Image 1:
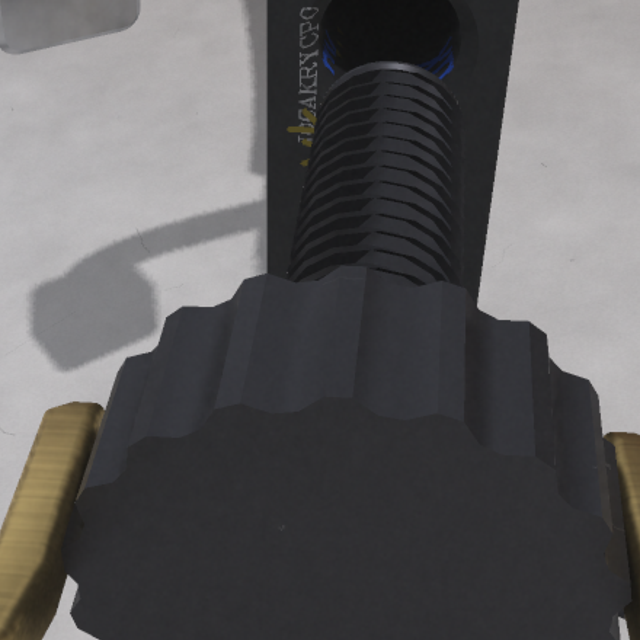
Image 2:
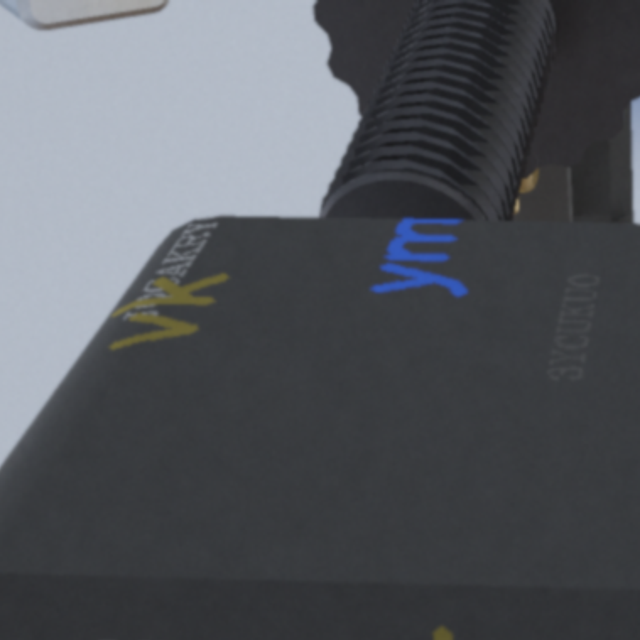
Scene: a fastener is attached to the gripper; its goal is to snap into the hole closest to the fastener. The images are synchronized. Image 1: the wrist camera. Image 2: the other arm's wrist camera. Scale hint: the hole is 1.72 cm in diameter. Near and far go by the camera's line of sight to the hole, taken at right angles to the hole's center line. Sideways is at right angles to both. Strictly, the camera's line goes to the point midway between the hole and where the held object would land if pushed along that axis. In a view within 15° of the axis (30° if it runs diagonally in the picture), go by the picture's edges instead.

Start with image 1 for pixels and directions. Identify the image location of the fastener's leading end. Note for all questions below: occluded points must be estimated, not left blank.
(390,125)
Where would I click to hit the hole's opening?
(389,47)
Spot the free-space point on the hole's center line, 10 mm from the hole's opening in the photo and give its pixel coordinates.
(389,90)
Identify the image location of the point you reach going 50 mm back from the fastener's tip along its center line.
(355,463)
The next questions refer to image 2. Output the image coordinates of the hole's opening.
(382,402)
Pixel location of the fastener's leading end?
(405,257)
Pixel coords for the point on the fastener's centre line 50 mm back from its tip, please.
(486,26)
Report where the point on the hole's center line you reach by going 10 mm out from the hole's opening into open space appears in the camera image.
(408,331)
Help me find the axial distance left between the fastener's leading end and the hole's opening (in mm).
22.0 mm
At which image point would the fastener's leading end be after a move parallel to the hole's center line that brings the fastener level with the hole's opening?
(345,402)
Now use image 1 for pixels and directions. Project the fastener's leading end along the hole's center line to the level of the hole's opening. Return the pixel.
(391,27)
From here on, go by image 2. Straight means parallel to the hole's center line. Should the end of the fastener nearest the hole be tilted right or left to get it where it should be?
left
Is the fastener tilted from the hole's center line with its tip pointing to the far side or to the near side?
far side
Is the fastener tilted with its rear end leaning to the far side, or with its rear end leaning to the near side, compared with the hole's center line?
near side
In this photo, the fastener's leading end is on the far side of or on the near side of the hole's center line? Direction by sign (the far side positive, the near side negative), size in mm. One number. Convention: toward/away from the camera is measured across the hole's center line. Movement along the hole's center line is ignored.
1.1
